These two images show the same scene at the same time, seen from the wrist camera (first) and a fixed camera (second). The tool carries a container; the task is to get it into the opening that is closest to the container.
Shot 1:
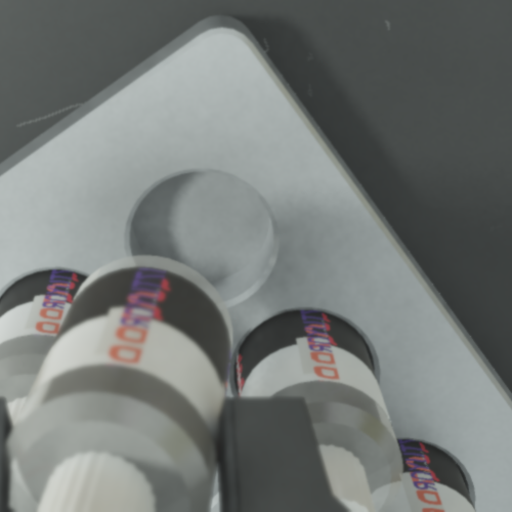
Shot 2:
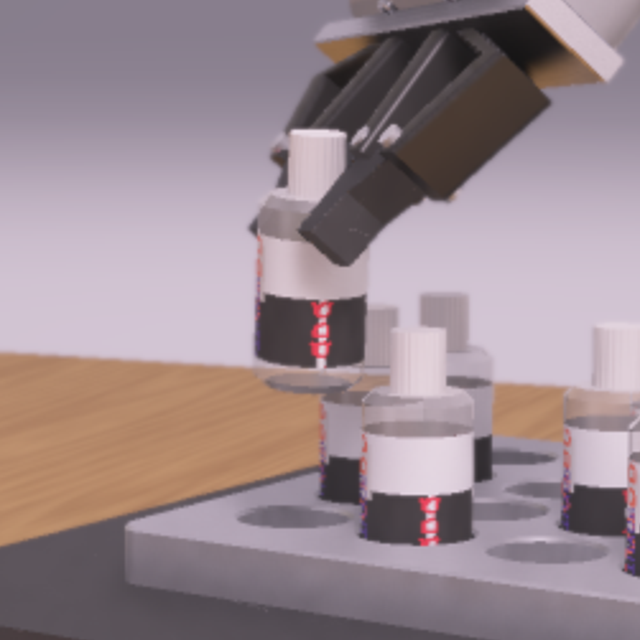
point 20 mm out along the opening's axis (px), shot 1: [202, 295]
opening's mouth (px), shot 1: [201, 241]
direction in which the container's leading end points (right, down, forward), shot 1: [0.17, -0.27, 0.95]
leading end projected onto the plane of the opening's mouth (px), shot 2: [307, 522]
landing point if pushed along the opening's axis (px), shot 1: [158, 243]
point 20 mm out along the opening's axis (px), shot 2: [294, 419]
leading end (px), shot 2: [307, 383]
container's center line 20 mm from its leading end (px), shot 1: [129, 403]
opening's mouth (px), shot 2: [294, 516]
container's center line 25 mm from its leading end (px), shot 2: [312, 260]

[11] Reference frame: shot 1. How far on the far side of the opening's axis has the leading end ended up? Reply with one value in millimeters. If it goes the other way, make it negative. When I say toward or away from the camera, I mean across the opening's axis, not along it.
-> 1

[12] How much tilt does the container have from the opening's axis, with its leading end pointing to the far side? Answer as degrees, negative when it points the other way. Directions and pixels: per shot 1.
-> 0
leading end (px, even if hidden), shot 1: [151, 324]
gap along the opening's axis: 28 mm

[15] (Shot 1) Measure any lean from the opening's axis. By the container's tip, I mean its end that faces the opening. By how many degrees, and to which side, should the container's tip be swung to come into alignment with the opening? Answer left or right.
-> 6 degrees, left

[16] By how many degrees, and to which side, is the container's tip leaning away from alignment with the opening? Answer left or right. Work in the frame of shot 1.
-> 6 degrees, right
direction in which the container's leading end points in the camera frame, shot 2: [-0.05, 0.96, 0.26]

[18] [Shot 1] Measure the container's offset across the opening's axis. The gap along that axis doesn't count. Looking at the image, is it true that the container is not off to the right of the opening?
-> Yes

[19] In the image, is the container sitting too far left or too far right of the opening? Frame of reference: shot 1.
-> Left
